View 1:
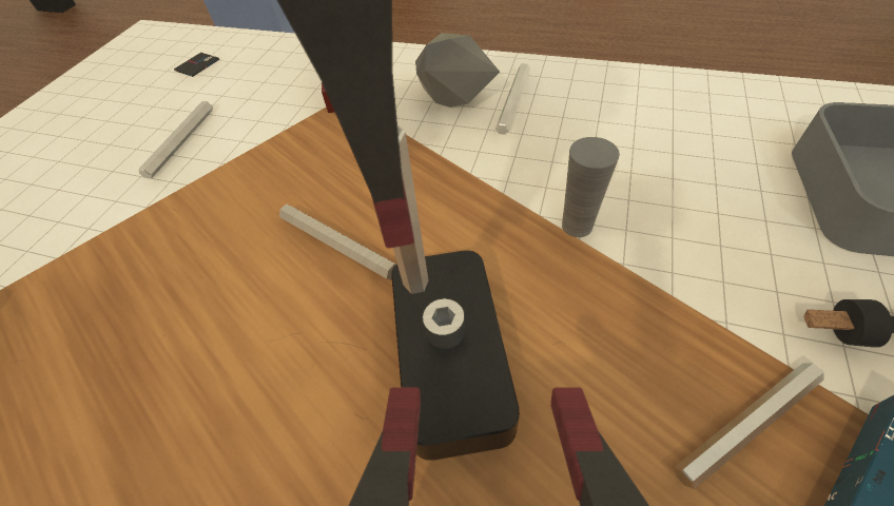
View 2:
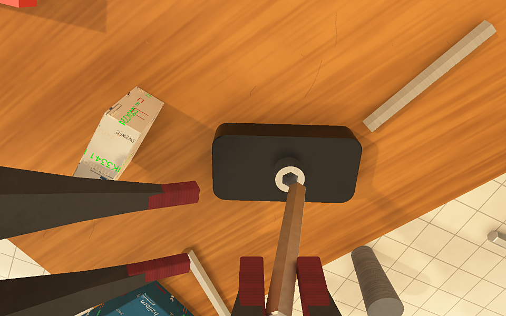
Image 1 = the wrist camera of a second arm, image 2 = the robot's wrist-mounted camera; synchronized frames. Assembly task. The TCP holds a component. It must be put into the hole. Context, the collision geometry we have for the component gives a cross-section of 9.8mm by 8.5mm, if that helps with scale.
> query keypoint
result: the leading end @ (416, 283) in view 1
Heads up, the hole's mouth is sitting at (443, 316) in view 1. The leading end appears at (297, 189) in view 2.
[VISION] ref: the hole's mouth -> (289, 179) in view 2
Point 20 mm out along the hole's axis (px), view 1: (439, 290)
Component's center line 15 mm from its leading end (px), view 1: (412, 266)
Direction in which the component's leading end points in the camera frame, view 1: [0.02, 0.46, 0.89]
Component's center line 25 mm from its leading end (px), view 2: (293, 217)
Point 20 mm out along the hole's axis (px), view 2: (293, 197)
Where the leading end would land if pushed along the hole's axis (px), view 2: (292, 166)
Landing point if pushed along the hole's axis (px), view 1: (423, 318)
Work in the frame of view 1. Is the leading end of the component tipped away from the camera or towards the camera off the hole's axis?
Away
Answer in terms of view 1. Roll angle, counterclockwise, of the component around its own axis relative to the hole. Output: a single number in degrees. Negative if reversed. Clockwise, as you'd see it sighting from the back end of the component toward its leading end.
1.7
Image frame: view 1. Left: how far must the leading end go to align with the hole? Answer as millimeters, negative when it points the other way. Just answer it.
-8.5
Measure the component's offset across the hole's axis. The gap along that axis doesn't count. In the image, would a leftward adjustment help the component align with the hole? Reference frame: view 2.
Yes
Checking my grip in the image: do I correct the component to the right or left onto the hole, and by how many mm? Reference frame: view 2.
Left, 2.9 mm
